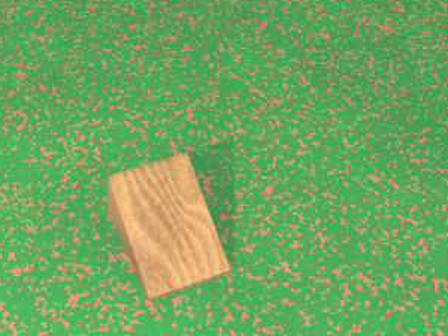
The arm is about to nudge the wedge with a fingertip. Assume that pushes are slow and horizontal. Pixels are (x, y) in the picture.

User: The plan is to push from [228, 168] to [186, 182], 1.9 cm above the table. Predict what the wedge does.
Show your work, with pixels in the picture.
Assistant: In the picture, it goes mostly left.
The center of mass is at [162, 219]. Projected to the push's height, it's at [163, 205].
The push's line passes above the center of mass.
Pushing left, above the center of mass, turns it counterclockwise.
Answer: It slides, and turns counterclockwise by about 10° (seen from above).
